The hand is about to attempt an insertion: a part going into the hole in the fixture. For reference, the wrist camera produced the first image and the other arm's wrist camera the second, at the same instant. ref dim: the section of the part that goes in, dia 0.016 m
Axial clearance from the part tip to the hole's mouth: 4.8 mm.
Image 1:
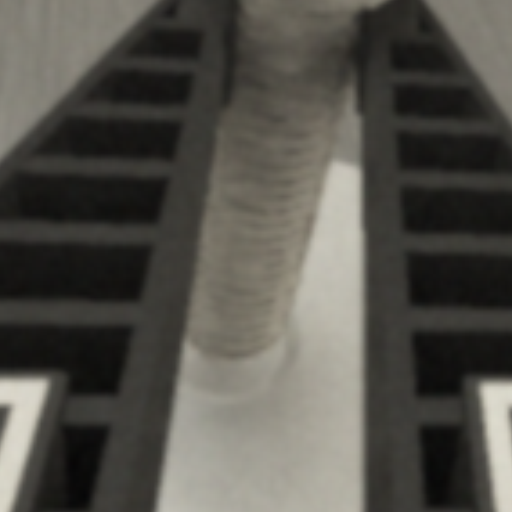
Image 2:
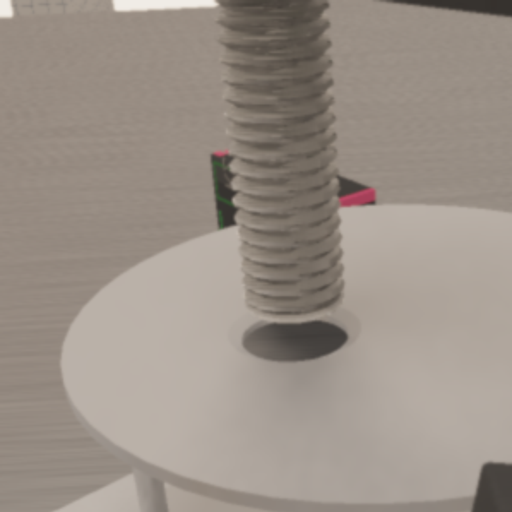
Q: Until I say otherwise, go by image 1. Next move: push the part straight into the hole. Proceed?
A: Yes. It's lined up and straight, so guide it straight in.
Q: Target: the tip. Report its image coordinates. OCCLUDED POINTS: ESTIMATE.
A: [233, 316]
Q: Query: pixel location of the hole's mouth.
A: [228, 334]
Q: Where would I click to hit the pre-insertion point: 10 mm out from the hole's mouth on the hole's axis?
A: [238, 291]
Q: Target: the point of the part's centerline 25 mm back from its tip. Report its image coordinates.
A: [259, 197]
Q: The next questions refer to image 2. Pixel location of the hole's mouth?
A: [294, 330]
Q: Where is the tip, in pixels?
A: [294, 302]
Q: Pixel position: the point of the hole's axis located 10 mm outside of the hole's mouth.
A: [290, 271]
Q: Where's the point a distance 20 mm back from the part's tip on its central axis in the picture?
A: [285, 177]
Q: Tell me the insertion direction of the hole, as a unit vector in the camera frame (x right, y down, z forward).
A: [0.04, 0.86, 0.51]
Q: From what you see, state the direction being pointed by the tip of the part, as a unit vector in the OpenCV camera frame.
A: [0.04, 0.86, 0.51]
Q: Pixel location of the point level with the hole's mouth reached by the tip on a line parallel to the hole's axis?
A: [296, 330]
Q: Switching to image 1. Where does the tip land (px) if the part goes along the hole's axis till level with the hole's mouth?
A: [228, 337]
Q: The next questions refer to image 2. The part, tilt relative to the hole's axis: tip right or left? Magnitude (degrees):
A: 0°
